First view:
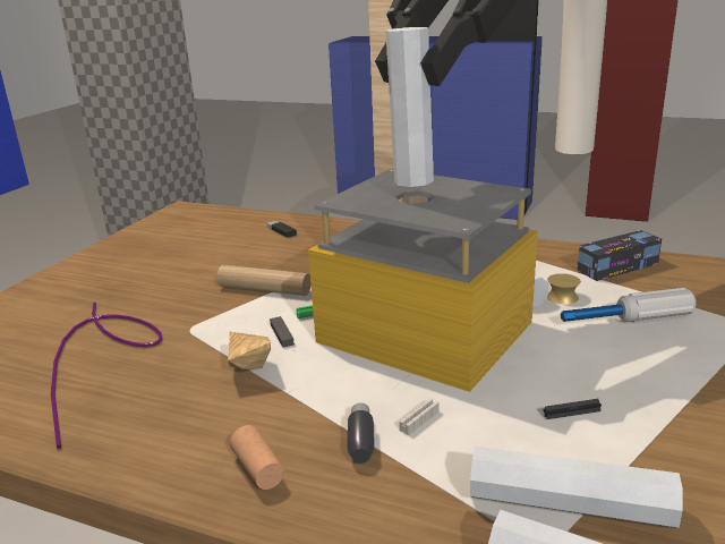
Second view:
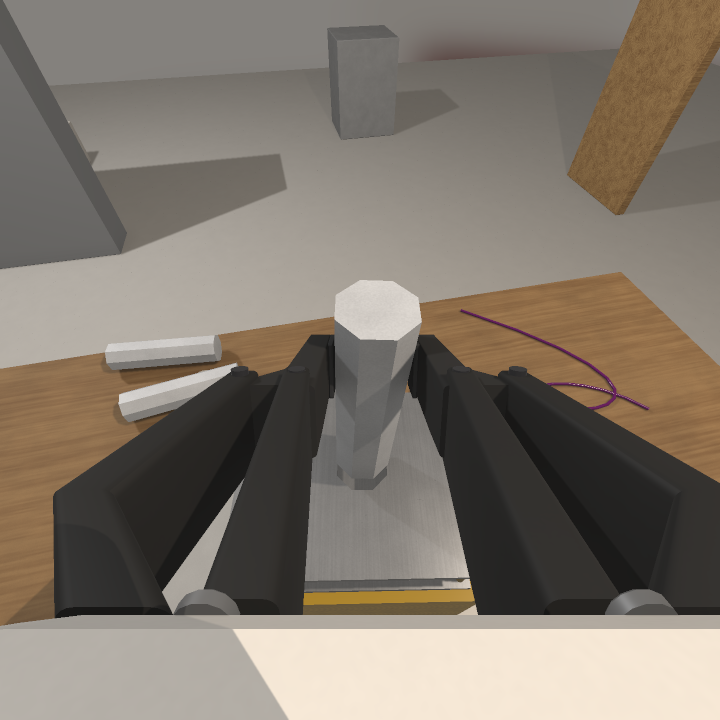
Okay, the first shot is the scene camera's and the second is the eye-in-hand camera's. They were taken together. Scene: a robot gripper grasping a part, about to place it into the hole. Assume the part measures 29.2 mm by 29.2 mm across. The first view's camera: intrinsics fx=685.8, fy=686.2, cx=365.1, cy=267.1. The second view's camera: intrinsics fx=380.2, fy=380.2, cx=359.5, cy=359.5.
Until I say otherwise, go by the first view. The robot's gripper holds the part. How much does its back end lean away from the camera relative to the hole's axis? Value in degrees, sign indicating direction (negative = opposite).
2

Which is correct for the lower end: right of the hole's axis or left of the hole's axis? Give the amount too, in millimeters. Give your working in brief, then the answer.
Lower end at [413, 181], hole at [415, 197]
Gap along the axis ≈ 13.5 mm
Pushed straight in, it lands at [414, 197]
Its miss has a component of 0.9 px left
Scale that way ≈ 1.25 px/mm
Offset = 0.9 / 1.25 = 0.7 mm
Answer: 0.7 mm left

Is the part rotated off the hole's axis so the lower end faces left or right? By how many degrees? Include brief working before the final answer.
Lower end at [413, 181]
50 mm back along its center line: [411, 118]
If it were straight, that would be at [413, 118]
The difference has a component of 2.2 px left
At about 1.31 px/mm, that's 2.2 / 1.31 = 1.7 mm
Its back end leans asin(1.7 / 50) = 2° that way, so its lower end points right
Answer: 2 degrees right
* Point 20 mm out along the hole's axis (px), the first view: [414, 173]
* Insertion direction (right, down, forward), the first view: [0.04, 0.91, 0.41]
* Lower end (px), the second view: [362, 454]
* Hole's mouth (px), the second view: [361, 465]
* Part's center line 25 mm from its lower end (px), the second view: [364, 433]
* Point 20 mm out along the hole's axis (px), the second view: [362, 450]
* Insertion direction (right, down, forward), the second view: [0.00, 0.63, 0.78]
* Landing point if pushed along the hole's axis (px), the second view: [362, 463]

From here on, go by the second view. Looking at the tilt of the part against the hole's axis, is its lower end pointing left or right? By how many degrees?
2 degrees left

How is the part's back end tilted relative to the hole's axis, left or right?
Right
